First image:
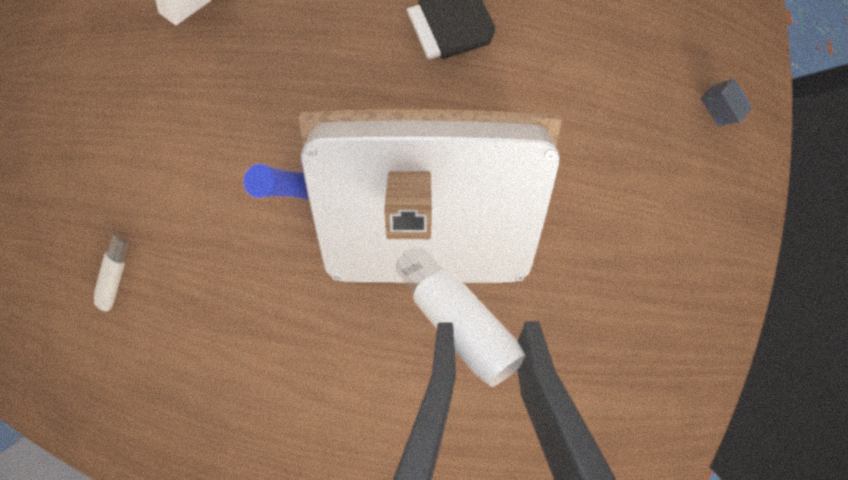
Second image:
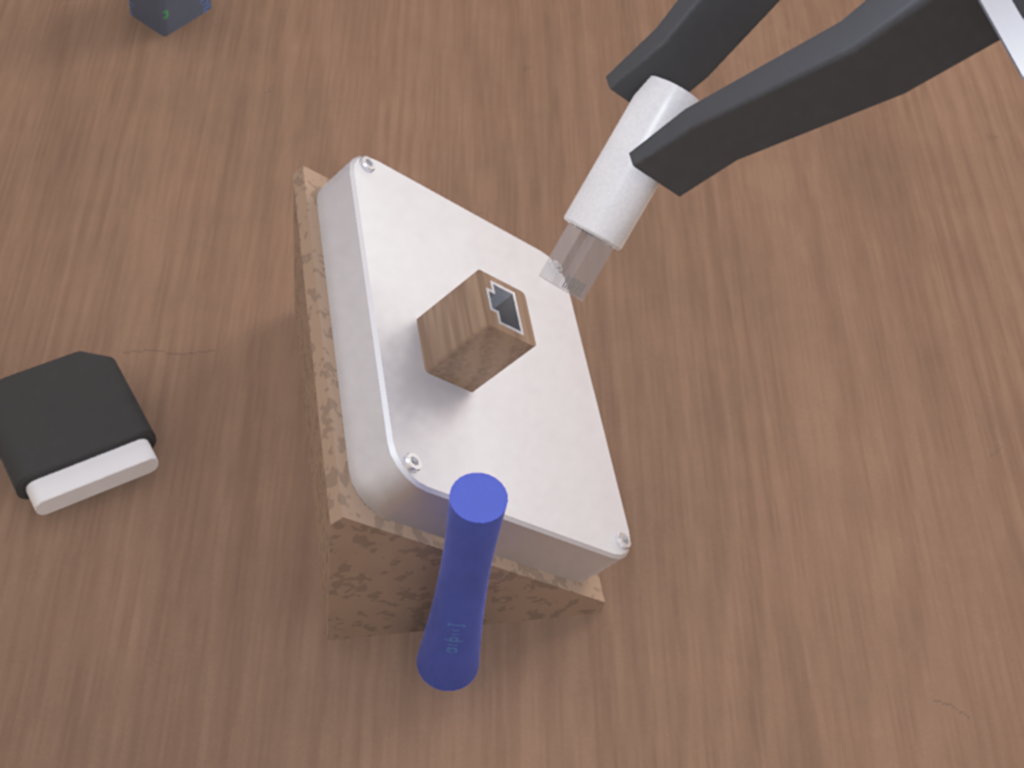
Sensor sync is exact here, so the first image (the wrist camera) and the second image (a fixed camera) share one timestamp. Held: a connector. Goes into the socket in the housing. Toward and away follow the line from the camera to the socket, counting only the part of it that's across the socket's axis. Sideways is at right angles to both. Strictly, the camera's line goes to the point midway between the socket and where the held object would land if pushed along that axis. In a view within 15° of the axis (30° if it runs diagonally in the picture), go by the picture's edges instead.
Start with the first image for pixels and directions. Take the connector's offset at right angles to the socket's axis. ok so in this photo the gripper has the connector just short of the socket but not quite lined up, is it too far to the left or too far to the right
too far to the right
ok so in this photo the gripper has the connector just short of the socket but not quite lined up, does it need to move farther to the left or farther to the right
farther to the left
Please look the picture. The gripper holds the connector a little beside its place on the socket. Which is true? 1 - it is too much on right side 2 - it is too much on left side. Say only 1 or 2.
1
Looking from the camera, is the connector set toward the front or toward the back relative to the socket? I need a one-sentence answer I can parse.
It is set toward the back.
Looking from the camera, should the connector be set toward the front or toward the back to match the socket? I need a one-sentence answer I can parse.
It should be set toward the front.
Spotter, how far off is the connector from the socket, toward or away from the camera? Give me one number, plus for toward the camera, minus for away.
-6.5 mm
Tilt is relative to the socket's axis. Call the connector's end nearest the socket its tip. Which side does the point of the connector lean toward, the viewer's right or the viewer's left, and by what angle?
The viewer's left, 34°
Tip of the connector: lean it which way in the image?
Right
